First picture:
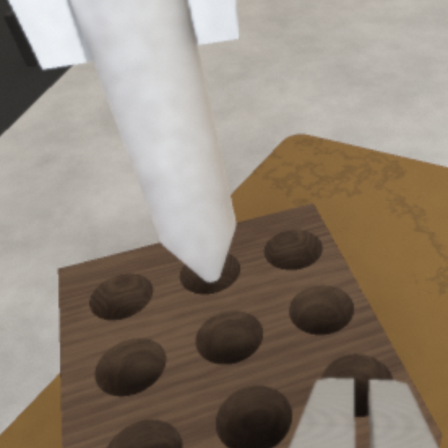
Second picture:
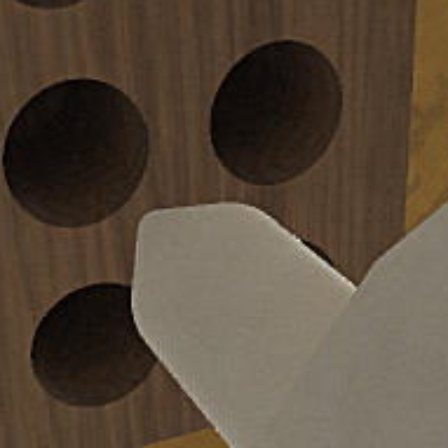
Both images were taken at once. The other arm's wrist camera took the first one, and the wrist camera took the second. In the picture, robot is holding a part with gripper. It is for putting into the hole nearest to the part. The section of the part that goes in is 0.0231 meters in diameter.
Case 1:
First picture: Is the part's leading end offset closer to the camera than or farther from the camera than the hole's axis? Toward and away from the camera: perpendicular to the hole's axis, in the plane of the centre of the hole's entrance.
closer
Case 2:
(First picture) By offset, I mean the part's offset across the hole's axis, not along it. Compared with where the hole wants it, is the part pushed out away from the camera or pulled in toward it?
Pulled in
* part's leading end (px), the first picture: [211, 275]
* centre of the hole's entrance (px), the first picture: [229, 336]
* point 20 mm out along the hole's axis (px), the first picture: [219, 301]
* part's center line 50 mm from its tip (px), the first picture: [171, 140]
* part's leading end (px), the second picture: [156, 228]
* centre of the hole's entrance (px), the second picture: [77, 155]
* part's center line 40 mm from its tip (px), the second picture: [279, 352]
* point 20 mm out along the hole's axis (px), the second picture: [116, 196]
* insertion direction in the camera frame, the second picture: [-0.35, -0.50, 0.79]
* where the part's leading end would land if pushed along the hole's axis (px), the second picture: [83, 154]
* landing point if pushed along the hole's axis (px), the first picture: [230, 338]
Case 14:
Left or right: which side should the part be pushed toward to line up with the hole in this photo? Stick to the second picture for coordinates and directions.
left
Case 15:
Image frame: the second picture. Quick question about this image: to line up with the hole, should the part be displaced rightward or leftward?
It should be displaced leftward.
